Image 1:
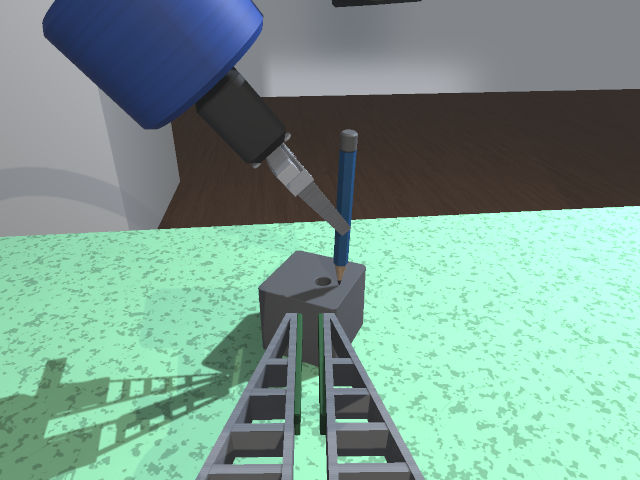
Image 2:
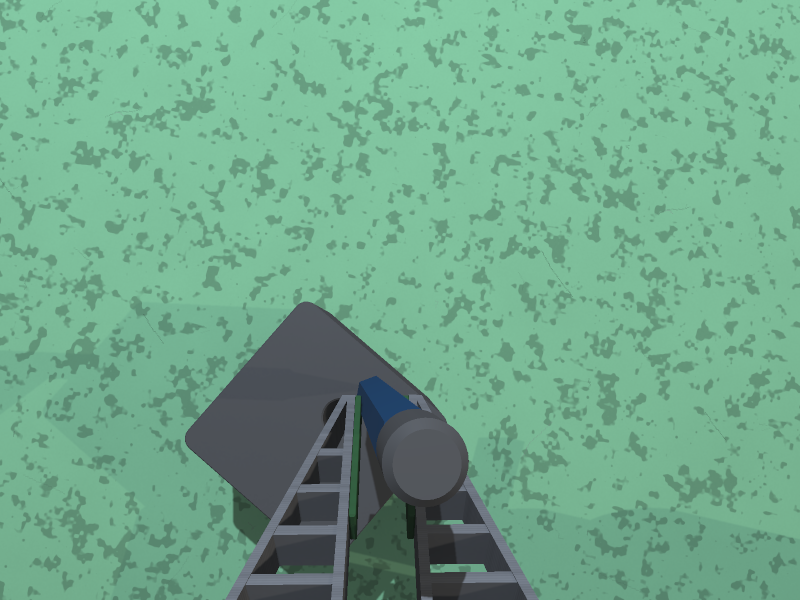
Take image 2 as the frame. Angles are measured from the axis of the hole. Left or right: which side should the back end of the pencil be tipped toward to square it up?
Left
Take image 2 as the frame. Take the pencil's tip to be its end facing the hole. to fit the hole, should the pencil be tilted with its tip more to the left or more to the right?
right
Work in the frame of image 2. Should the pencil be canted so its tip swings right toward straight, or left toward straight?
Right
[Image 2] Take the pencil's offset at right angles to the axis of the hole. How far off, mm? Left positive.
-7.9 mm
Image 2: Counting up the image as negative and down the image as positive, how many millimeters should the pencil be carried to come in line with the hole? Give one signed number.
+8.5 mm
